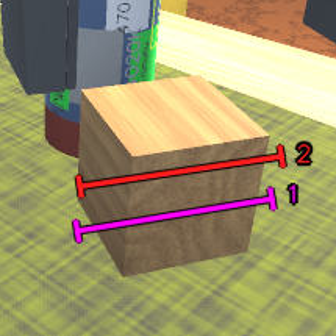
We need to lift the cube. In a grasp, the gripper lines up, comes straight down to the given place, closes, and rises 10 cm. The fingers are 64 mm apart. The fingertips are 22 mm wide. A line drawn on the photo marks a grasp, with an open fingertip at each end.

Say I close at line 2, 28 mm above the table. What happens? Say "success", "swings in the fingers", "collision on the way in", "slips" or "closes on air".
success
